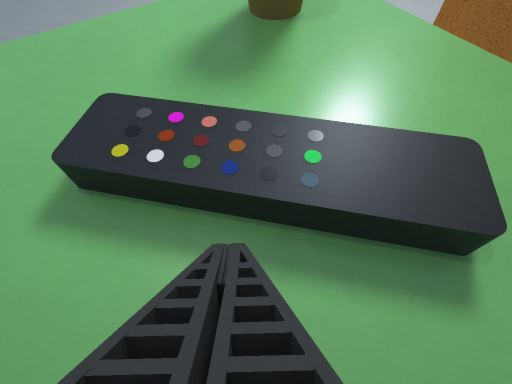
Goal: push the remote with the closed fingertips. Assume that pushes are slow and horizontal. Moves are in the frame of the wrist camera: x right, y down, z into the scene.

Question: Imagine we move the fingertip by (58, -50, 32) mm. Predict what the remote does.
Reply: It slides, and turns counterclockwise by about 30° (seen from above).
